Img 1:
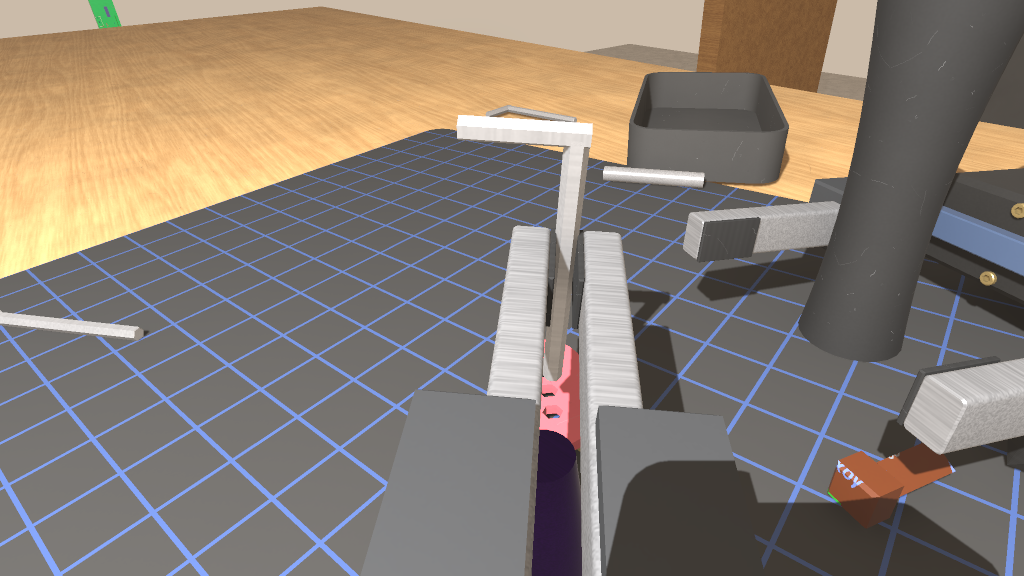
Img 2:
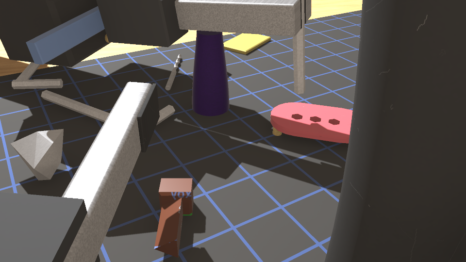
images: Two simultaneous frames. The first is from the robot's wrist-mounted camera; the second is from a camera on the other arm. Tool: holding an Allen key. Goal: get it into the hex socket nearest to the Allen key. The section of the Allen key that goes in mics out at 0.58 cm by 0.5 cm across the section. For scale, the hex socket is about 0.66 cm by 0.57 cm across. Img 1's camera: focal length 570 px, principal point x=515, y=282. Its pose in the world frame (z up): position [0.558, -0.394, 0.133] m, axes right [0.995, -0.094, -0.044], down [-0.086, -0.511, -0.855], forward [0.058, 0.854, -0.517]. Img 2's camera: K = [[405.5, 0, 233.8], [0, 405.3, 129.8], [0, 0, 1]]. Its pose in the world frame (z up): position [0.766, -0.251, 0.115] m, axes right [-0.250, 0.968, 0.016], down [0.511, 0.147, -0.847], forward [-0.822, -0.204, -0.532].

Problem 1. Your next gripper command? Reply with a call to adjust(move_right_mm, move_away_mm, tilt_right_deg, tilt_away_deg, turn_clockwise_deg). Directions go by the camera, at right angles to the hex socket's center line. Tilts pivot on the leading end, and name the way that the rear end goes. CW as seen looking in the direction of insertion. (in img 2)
adjust(0.0, -0.1, 7, 4, -10)
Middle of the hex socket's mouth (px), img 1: x=552, y=411
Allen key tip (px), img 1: x=551, y=375
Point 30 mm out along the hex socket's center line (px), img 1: x=551, y=333
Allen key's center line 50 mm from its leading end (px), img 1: x=567, y=232
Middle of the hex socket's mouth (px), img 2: x=297, y=116
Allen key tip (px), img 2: x=299, y=92
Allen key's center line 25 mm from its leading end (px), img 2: x=298, y=46
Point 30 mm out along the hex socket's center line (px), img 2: x=303, y=64
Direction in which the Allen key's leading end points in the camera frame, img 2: [0.11, 0.82, 0.56]
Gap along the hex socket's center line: 15 mm
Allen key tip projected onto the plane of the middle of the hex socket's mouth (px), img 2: x=297, y=116
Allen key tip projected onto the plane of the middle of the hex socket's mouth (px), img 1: x=552, y=411
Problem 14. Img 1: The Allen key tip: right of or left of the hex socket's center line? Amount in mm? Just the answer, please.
0 mm
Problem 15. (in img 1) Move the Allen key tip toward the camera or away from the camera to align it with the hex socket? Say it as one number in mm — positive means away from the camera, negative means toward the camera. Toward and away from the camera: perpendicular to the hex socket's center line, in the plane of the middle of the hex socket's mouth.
0
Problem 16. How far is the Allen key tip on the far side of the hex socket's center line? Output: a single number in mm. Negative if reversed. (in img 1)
0
